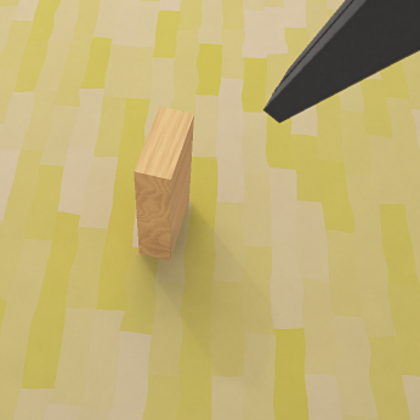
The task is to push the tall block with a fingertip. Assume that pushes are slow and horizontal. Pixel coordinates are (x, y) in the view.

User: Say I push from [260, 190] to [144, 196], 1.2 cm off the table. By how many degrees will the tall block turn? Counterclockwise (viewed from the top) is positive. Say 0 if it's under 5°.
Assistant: 56
